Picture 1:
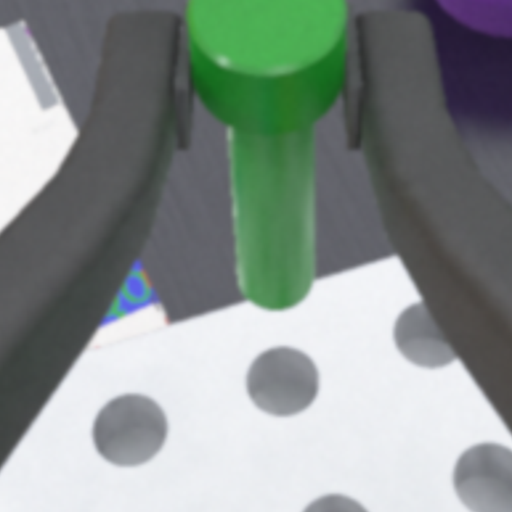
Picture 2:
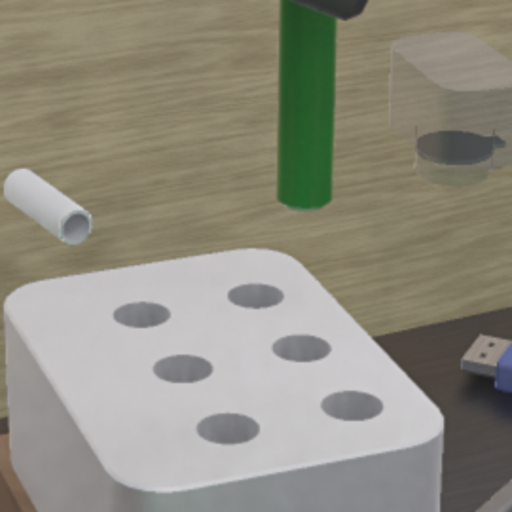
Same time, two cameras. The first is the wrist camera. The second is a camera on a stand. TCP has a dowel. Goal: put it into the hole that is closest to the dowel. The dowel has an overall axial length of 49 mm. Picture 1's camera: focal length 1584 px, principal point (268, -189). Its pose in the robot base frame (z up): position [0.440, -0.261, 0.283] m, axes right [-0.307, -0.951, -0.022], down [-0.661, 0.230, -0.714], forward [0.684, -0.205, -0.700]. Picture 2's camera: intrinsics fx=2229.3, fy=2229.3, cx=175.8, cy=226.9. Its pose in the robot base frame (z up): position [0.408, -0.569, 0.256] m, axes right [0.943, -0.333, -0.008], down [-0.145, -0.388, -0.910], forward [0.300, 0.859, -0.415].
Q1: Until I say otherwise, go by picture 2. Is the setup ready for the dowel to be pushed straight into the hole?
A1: Yes. It's lined up and straight, so slide it straight in.
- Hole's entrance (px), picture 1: (282, 380)
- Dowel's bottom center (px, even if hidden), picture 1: (276, 281)
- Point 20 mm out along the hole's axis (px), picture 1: (280, 301)
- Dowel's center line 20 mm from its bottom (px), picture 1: (273, 183)
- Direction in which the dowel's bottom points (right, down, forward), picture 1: [0.02, 0.72, 0.70]
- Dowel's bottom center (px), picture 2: (304, 202)
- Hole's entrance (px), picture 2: (301, 348)
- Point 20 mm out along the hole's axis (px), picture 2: (303, 230)
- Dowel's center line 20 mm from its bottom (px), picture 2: (306, 78)
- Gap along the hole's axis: 24 mm
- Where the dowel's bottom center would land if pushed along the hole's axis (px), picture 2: (301, 347)
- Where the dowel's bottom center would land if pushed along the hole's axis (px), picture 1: (280, 380)
